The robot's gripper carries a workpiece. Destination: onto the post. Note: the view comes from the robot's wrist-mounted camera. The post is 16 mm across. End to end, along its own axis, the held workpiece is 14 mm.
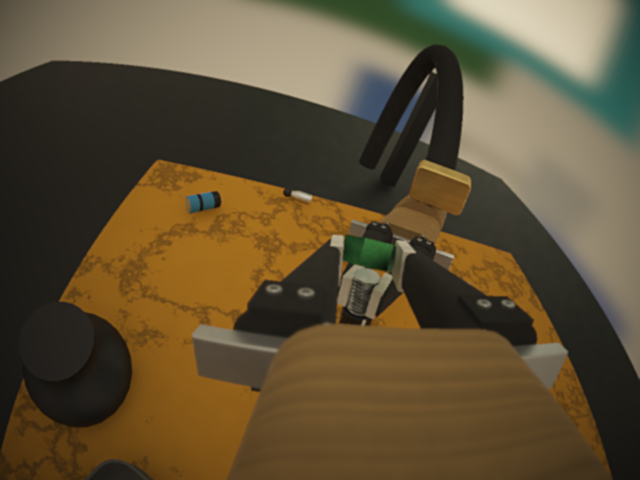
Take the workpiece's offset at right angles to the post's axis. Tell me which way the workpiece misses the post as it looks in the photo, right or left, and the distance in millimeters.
Left, 2.0 millimeters
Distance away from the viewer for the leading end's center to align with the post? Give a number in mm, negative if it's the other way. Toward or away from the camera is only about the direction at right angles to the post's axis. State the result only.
+12.0
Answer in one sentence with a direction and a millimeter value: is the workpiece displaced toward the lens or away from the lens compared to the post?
It is displaced 12.0 mm toward the lens.
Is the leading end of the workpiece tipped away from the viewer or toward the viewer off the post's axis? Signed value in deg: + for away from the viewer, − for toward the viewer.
-30
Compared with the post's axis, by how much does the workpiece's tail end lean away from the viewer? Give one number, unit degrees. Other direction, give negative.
+30
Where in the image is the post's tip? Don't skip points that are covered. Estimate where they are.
x=367, y=275
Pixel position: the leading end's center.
x=366, y=266
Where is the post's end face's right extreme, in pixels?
x=379, y=278
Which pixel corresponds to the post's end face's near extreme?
x=365, y=282
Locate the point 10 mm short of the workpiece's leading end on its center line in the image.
x=370, y=247
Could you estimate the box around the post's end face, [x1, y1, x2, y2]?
[355, 268, 379, 283]
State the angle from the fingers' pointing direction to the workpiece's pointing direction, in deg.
104°
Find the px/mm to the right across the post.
1.7
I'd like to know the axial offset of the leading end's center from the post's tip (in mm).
13.8 mm
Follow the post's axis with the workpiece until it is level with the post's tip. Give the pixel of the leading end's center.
x=361, y=286
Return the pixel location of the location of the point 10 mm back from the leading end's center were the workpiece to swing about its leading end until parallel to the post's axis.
x=370, y=249
